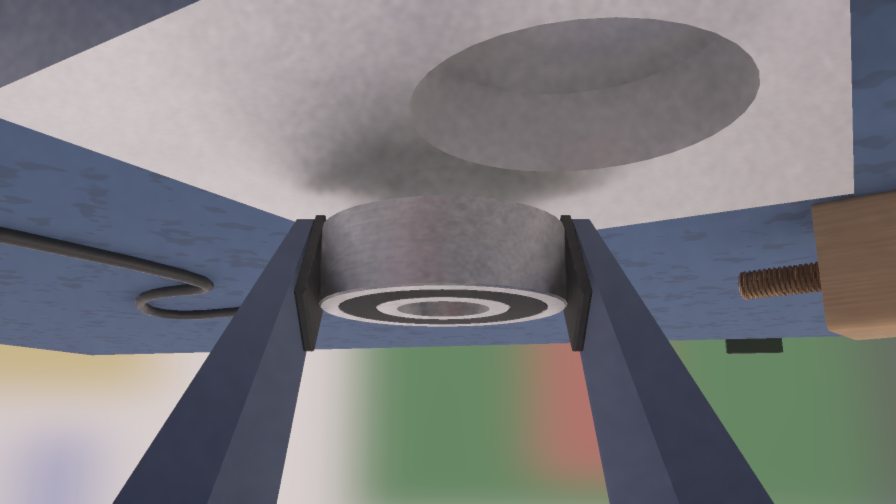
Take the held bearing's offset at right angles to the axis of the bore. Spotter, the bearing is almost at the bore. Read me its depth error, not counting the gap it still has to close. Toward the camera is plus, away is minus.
-30 mm
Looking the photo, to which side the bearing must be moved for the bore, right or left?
Right
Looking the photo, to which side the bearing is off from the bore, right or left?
Left
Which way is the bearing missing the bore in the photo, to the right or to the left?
It's missing it to the left.
